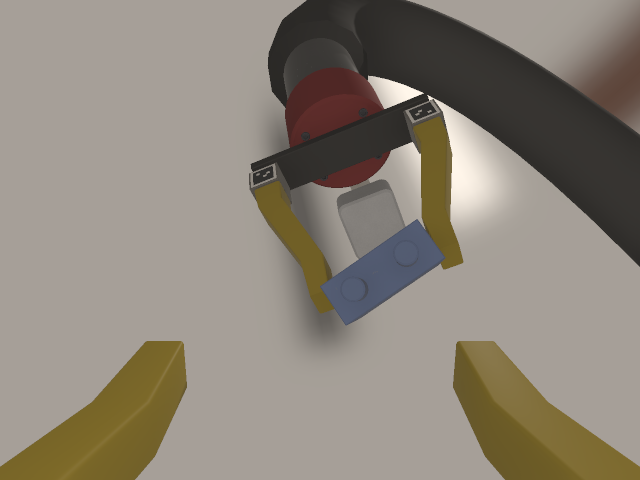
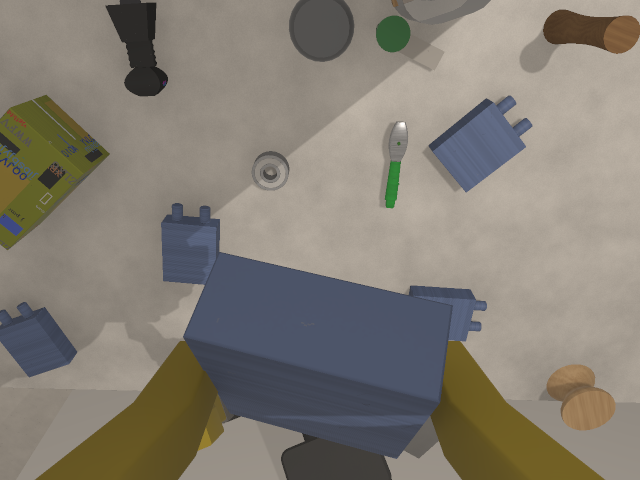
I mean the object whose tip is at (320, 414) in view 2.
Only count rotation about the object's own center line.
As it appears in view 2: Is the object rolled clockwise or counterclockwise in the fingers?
Clockwise
